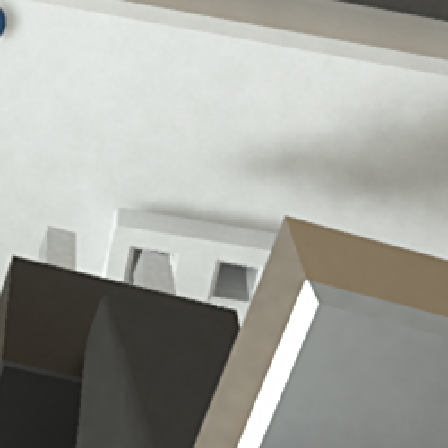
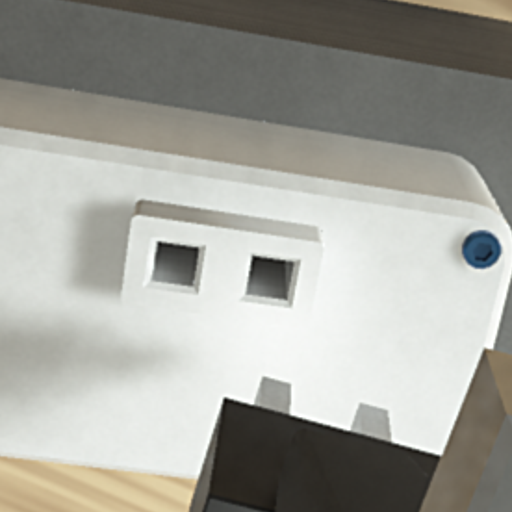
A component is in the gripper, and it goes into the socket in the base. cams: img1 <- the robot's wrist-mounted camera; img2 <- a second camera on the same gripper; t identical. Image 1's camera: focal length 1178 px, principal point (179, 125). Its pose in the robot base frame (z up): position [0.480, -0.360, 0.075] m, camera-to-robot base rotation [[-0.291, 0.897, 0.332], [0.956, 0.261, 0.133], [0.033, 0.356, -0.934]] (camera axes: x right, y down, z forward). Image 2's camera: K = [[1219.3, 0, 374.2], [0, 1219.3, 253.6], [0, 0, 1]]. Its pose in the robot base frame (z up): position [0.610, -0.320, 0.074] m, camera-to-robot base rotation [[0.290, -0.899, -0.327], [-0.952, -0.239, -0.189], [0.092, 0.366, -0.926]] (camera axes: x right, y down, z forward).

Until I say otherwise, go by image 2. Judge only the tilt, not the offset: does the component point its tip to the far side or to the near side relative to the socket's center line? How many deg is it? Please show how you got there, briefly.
If it were straight, the component would be seen about 29° from end-on
It's seen about 26° from end-on
Its tail end leans 29 - 26 = 3° to the near side, so its tip points to the far side
Answer: far side, 3°

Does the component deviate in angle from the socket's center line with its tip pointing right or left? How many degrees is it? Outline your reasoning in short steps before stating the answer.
Tip at (321, 406)
10 mm back along its center line: (321, 446)
If it were straight, that would be at (325, 449)
The difference has a component of 4.3 px left
At about 8.99 px/mm, that's 4.3 / 8.99 = 0.5 mm
Its tail end leans asin(0.5 / 10) = 3° that way, so its tip points right
Answer: right, 3°

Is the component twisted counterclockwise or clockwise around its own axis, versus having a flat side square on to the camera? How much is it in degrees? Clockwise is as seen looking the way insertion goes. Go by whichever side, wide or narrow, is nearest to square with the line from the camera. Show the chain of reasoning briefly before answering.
Across its tip, its midline runs from (258, 388) to (383, 422)
Square to the camera, that would run from (255, 406) to (386, 405)
So it's rolled about 18° clockwise
Answer: clockwise, 18°

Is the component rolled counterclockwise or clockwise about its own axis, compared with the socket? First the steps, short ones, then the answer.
Across its tip, its midline runs from (258, 388) to (383, 422)
Matched to the socket, that would run from (256, 395) to (385, 416)
So it's rolled about 7° clockwise
Answer: clockwise

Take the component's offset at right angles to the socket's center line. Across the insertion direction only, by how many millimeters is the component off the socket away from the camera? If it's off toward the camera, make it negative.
+11.4 mm

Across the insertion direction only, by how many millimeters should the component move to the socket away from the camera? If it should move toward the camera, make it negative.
-11.4 mm
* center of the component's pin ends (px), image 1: (105, 253)
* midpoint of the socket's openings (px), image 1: (193, 278)
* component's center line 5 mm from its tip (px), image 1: (106, 274)
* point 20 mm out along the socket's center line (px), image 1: (200, 356)
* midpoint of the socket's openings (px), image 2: (222, 273)
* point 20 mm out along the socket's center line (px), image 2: (218, 342)
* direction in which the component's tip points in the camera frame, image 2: [-0.04, -0.33, 0.94]
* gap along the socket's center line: 14.6 mm
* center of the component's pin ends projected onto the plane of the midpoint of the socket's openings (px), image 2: (315, 351)
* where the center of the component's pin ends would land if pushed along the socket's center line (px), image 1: (107, 203)
